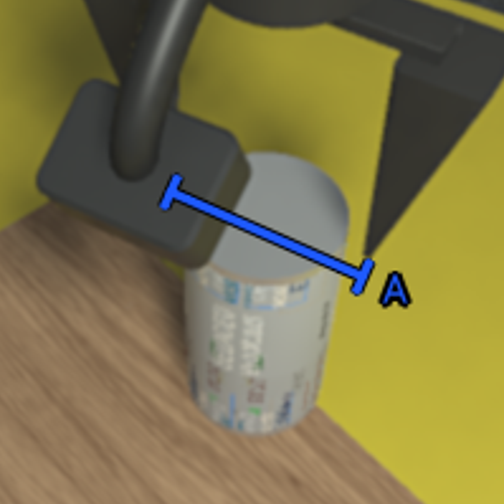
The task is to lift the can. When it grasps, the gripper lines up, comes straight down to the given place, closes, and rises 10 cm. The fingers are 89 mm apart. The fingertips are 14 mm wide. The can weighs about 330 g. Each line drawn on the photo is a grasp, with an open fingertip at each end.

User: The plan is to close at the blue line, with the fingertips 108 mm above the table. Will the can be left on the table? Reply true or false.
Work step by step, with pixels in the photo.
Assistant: Open fingertips: (170, 191) and (362, 276)
Way in: clear.
The fingers overlap it by 14 mm from their tips.
Width at the pads: 65 mm
Once gripped, the pads press on it head-on.
Weight: about 330 g
Center of mass: (259, 305), 1 mm horizontally from the middle of where it's gripped
The pads can hold that.
Answer: false
